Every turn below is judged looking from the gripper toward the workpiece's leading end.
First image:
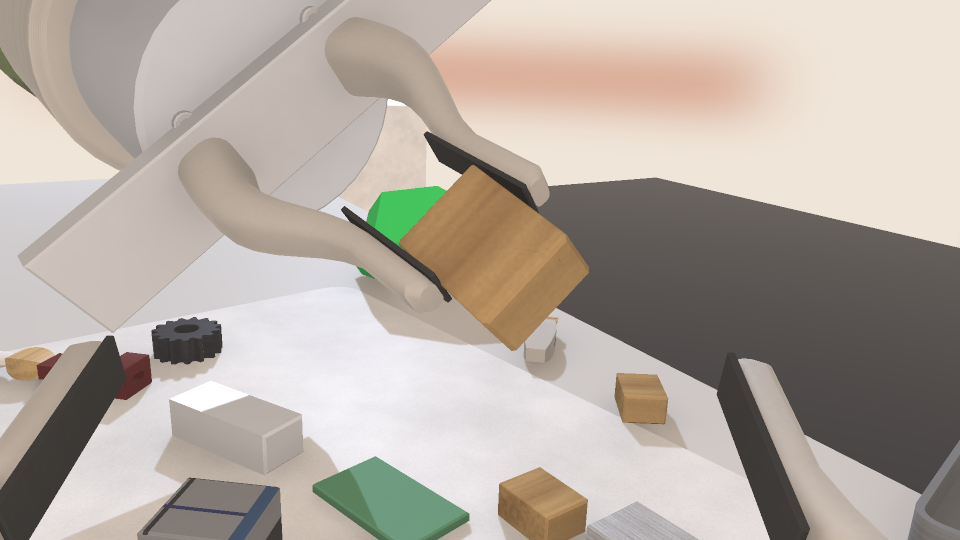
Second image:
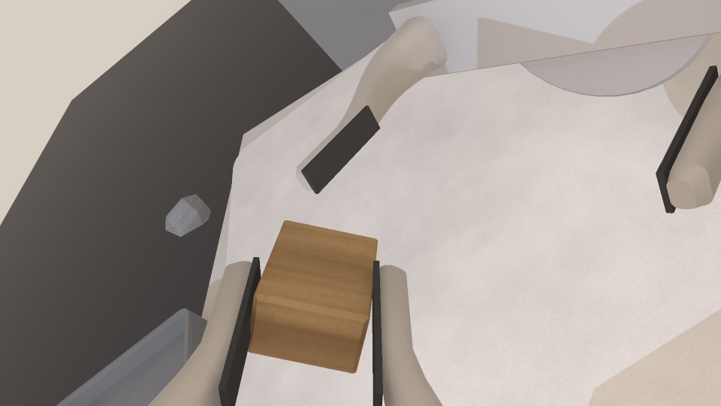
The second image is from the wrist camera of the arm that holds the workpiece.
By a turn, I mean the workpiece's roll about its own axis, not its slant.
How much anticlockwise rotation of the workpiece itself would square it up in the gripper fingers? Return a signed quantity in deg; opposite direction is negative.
9
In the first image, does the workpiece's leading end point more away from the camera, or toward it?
Toward
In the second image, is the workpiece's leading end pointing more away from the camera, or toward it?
Away
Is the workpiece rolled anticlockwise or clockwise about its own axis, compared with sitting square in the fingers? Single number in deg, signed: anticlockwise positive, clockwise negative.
-9
